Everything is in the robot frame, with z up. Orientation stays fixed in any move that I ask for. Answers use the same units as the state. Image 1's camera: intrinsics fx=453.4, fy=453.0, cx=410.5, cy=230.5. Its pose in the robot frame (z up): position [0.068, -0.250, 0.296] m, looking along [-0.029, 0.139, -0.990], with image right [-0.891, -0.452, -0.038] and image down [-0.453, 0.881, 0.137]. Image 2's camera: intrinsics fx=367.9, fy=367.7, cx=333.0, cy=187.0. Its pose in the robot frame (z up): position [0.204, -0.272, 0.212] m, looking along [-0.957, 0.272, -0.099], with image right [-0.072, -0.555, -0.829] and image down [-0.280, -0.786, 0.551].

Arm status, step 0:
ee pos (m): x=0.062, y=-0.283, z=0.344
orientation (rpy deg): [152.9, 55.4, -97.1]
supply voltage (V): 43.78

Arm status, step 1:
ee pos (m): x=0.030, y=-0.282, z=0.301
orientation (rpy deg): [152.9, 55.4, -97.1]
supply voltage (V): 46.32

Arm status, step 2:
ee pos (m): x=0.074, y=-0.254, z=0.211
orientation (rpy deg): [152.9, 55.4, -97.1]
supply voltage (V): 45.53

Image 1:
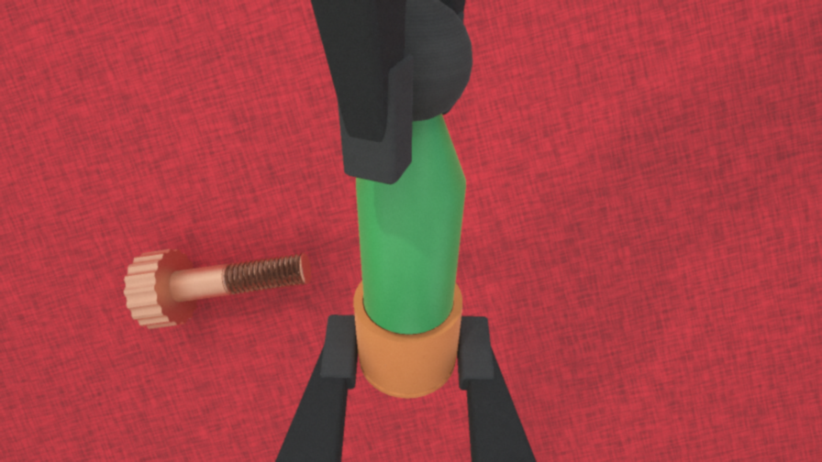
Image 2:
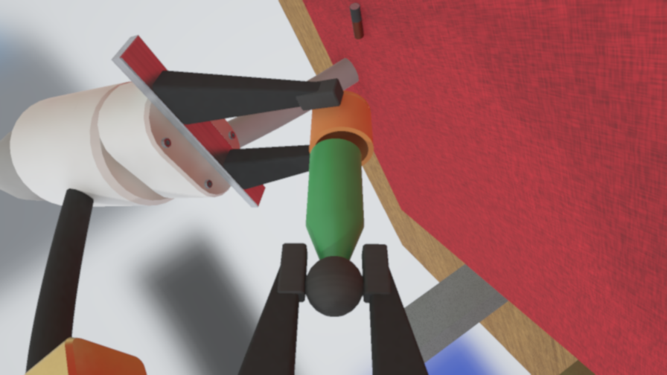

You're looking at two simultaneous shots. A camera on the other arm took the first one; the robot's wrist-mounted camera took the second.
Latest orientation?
[152.9, 55.4, -97.1]
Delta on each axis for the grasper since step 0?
x=0.012, y=0.029, z=-0.133
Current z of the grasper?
0.211
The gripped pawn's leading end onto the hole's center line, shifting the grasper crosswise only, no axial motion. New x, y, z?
x=0.075, y=-0.255, z=0.209
